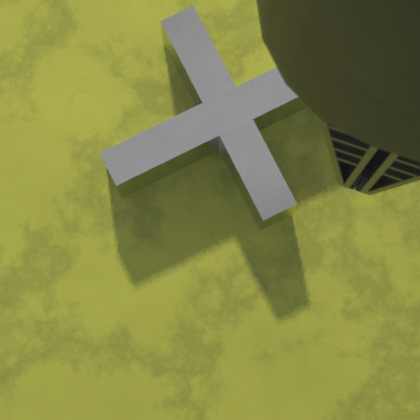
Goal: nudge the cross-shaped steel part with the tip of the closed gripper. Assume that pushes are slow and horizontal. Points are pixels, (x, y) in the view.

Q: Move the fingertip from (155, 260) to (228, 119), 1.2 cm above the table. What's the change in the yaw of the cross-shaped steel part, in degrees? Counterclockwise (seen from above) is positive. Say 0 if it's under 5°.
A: 0
